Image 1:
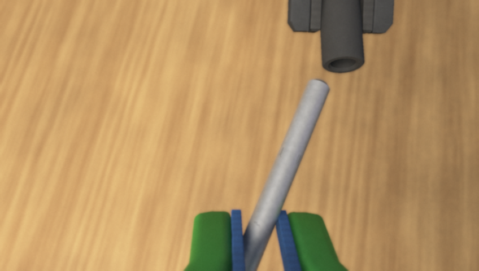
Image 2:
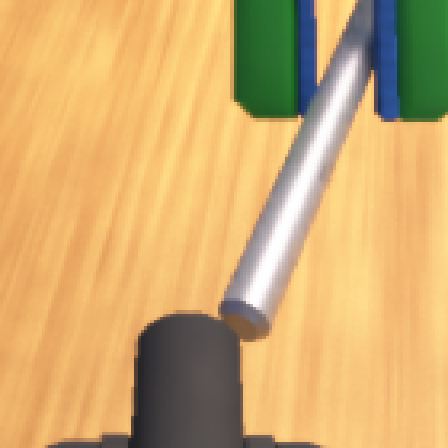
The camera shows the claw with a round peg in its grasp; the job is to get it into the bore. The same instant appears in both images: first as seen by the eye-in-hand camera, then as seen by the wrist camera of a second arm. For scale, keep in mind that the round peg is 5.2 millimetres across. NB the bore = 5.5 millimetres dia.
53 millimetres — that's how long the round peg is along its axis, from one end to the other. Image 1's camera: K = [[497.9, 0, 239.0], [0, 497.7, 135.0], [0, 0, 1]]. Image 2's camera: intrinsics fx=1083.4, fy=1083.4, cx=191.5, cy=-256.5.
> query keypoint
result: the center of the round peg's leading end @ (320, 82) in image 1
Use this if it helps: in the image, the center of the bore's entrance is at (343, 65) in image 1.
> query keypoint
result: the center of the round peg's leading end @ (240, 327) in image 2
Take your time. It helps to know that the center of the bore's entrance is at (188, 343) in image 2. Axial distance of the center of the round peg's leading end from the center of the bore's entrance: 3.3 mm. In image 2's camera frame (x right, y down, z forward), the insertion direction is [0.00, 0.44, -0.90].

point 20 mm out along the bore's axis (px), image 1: (348, 153)
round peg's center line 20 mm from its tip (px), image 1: (287, 162)
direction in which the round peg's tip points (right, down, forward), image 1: [0.39, -0.87, 0.29]
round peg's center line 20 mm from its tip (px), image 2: (307, 170)
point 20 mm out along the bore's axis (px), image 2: (189, 165)
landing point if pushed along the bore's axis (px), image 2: (241, 361)
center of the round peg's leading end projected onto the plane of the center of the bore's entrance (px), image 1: (319, 69)
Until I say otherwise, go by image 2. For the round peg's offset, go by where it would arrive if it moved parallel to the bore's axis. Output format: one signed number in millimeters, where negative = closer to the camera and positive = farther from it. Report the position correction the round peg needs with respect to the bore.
-2.5
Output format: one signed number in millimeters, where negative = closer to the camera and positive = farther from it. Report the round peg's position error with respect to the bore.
2.5
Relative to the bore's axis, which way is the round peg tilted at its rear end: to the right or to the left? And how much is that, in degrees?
23° right
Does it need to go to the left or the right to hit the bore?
left
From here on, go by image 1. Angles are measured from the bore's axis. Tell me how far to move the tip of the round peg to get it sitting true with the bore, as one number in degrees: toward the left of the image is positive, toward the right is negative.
22°
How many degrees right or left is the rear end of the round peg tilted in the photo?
22° left.
